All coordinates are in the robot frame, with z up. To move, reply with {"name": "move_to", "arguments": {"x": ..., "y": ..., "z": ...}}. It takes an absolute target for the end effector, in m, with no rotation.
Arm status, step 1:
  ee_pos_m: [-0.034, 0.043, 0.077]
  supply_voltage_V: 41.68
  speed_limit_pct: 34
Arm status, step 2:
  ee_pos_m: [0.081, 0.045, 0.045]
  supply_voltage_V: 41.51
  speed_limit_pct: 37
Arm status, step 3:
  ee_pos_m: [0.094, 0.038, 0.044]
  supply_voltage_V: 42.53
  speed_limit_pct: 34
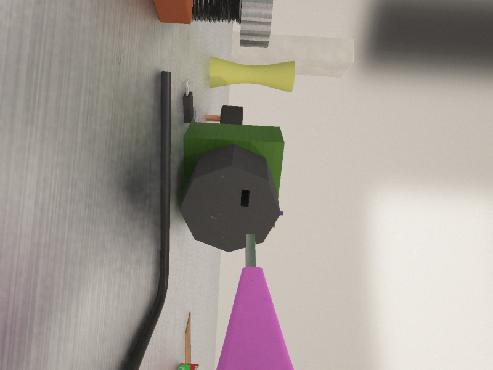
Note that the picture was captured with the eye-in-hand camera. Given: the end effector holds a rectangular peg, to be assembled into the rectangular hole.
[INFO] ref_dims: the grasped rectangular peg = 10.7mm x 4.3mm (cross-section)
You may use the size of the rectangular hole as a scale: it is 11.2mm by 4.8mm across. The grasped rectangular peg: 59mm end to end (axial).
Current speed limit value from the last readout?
34%
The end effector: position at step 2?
[0.081, 0.045, 0.045]
